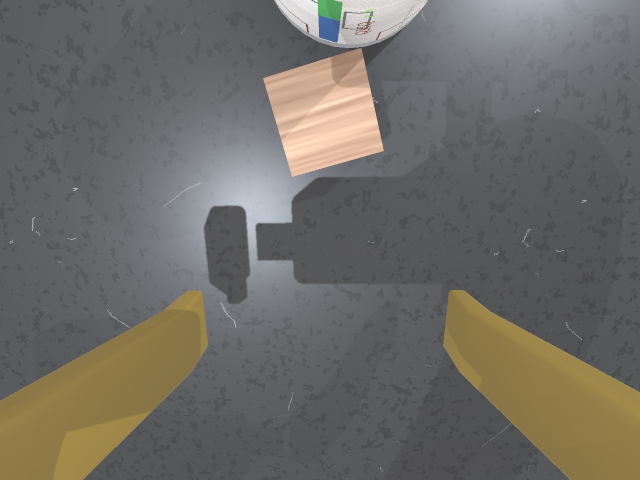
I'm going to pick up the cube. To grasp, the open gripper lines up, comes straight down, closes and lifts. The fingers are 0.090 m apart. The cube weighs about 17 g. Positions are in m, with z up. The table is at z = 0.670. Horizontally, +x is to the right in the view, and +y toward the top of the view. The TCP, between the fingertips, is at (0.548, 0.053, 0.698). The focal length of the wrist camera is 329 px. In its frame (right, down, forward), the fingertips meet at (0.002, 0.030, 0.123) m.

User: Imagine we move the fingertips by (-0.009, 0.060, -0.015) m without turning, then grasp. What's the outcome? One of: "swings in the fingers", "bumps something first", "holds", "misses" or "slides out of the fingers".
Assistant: holds

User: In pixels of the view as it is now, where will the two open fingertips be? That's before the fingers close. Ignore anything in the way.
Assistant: (180, 152) and (424, 151)

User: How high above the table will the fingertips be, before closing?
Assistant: 0.014 m

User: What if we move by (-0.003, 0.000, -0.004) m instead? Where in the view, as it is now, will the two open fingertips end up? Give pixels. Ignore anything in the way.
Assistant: (200, 314) and (433, 314)
